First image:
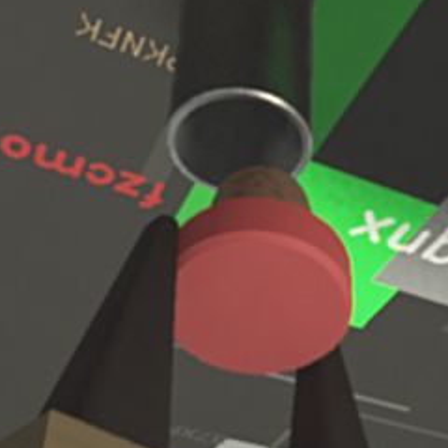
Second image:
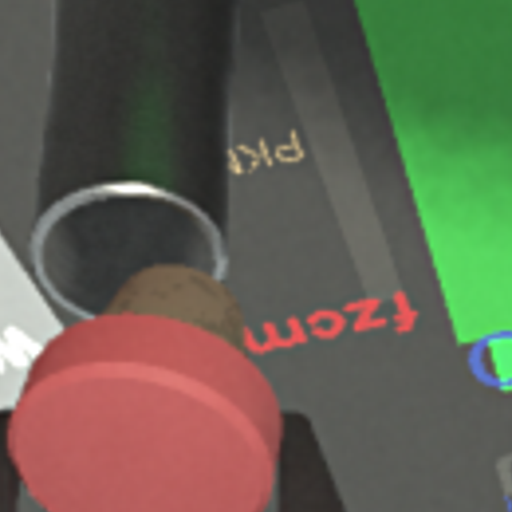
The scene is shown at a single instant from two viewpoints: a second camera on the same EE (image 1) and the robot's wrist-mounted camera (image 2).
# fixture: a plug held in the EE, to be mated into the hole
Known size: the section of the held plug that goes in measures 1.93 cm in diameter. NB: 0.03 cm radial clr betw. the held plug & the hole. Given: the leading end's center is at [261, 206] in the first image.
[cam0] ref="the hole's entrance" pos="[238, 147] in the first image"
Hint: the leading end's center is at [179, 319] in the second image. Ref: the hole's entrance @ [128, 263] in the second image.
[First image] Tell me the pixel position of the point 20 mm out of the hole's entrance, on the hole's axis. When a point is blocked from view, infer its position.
[232, 248]

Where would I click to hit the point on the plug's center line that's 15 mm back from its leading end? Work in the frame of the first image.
[258, 270]

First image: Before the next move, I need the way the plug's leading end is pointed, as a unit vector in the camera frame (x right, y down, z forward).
[0.01, -0.73, 0.68]

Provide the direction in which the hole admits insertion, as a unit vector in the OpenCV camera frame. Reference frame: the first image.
[0.01, -0.85, 0.52]

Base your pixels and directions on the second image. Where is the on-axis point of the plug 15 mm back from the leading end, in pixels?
[154, 411]

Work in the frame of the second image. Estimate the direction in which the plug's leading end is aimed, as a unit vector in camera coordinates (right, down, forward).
[0.15, -0.76, 0.63]

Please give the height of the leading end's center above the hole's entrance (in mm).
7.6

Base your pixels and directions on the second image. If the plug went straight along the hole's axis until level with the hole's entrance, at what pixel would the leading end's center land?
[181, 269]

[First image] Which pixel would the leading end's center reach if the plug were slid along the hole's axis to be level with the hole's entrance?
[263, 169]

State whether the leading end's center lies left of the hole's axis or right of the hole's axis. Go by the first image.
Right

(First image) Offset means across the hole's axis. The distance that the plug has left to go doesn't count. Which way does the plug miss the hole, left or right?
right

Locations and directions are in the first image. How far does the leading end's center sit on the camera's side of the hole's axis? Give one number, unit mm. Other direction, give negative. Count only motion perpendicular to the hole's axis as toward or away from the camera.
-4.6

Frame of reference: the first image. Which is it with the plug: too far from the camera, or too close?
Too far from the camera, 4.6 mm.

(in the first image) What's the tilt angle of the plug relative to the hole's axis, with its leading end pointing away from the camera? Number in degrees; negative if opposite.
11

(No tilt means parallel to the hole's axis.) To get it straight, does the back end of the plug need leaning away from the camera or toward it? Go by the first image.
Away from the camera

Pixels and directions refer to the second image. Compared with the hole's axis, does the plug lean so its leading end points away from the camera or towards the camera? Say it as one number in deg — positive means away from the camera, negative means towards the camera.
7

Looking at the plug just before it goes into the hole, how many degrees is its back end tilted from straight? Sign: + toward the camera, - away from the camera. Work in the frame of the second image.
+7°
